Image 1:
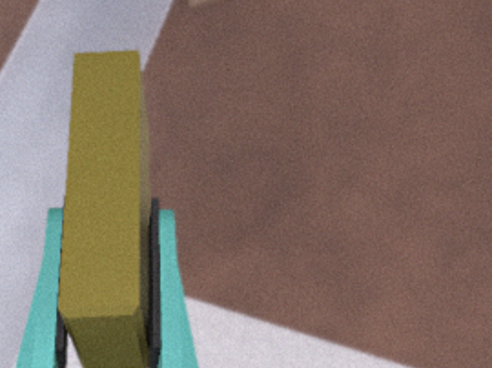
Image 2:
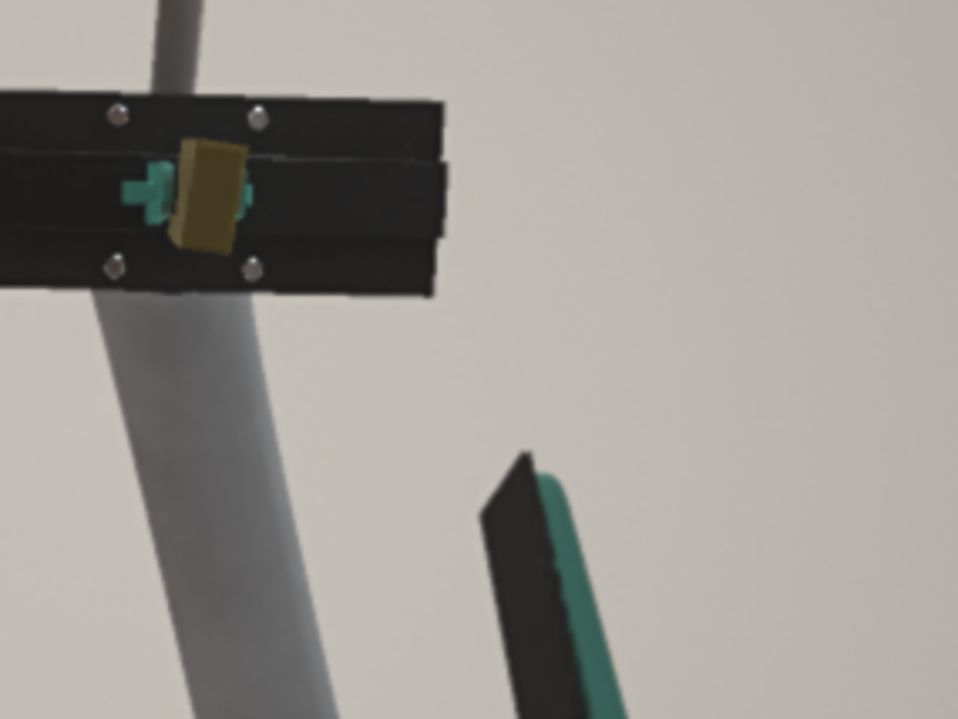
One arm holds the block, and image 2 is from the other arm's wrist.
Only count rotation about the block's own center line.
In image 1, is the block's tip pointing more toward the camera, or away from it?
Away
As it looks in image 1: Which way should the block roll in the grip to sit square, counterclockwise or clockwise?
Clockwise
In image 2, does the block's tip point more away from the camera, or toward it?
Toward
